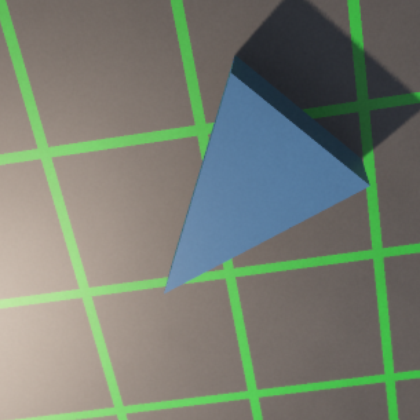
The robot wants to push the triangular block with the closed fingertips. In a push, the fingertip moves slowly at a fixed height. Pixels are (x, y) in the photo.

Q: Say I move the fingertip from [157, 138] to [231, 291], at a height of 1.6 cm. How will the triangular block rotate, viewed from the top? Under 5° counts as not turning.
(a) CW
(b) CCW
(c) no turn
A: b
